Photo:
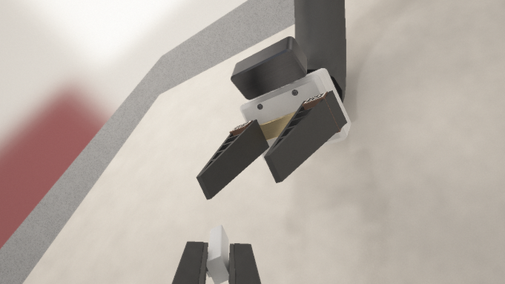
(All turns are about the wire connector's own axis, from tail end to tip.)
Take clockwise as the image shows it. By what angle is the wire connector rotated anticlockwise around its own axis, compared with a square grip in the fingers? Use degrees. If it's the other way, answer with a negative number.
27
